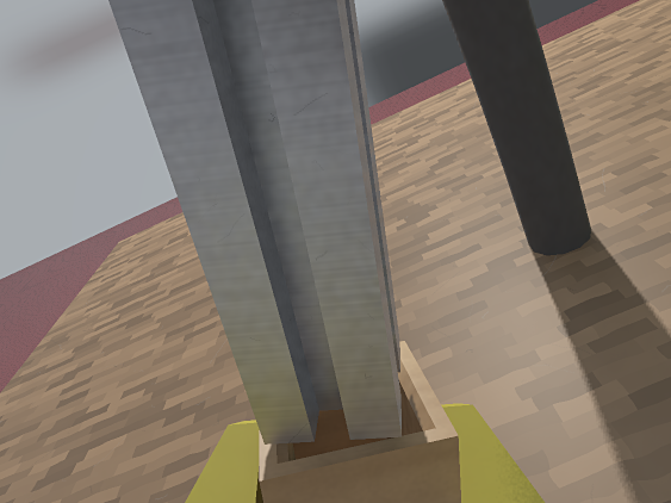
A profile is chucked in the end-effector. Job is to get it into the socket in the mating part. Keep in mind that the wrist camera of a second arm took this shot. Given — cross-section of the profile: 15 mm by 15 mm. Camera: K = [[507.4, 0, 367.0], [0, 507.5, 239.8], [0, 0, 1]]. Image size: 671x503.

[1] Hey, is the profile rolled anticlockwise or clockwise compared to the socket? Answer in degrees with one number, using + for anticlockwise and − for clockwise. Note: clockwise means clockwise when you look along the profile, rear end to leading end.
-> -15

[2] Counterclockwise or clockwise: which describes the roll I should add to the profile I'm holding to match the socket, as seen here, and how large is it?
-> Counterclockwise, 15°.

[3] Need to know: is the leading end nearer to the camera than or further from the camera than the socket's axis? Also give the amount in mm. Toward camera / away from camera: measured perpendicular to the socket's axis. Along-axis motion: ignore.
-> nearer, 1.6 mm

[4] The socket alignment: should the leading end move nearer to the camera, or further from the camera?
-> further

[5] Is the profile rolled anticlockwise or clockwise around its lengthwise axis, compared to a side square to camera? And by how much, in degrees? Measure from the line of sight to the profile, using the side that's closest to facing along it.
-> clockwise, 15 deg

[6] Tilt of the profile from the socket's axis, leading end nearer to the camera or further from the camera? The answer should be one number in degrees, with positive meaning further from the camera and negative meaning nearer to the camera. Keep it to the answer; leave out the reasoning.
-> +11

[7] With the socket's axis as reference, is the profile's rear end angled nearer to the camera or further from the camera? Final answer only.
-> nearer

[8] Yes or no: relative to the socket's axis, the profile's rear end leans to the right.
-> no

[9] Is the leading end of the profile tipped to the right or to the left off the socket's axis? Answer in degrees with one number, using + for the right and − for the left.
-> +4
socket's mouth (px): [345, 397]
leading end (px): [338, 388]
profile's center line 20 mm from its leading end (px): [306, 245]
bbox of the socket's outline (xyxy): [281, 355, 423, 454]
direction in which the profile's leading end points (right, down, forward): [0.13, 0.86, 0.49]
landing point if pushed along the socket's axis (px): [341, 406]
